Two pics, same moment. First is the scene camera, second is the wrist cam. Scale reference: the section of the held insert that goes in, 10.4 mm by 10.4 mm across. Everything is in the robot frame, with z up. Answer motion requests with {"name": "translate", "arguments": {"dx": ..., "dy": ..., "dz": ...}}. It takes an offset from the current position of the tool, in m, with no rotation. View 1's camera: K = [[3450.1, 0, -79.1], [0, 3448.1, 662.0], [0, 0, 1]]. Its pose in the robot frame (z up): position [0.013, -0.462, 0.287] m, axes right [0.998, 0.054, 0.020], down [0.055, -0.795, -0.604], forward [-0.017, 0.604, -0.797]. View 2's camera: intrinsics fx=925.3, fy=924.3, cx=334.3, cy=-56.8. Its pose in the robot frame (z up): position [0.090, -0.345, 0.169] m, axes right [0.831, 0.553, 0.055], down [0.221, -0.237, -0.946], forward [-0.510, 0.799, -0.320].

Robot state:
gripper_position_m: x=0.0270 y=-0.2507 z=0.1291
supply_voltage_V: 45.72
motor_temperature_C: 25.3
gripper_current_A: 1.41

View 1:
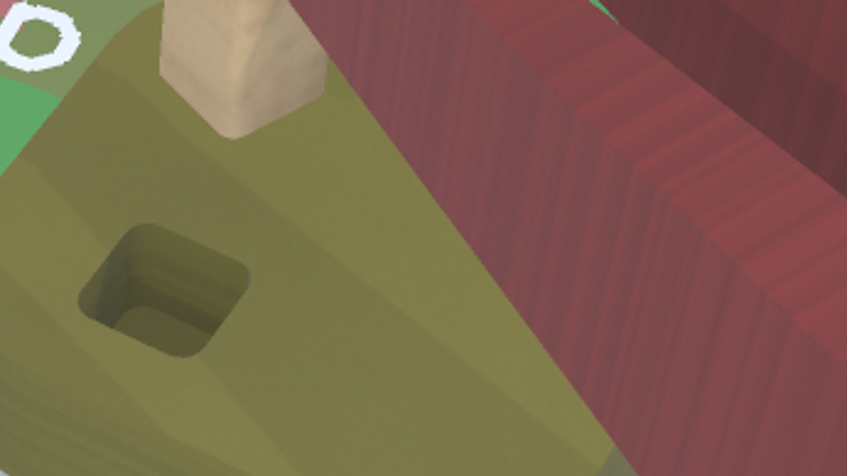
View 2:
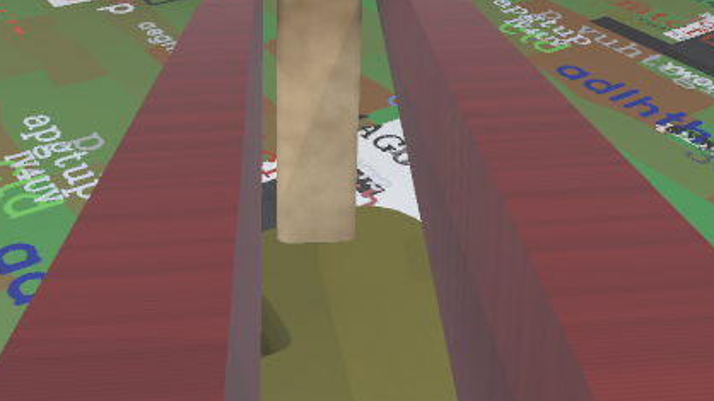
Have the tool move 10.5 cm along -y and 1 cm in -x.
{"name": "translate", "arguments": {"dx": -0.0100, "dy": -0.1050, "dz": 0.0000}}
